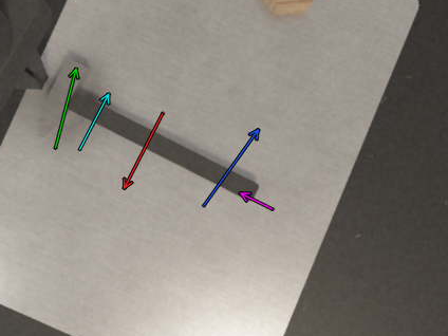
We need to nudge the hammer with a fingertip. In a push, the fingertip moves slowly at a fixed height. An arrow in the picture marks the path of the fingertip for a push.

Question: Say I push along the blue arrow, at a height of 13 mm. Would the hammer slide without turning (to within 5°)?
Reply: No
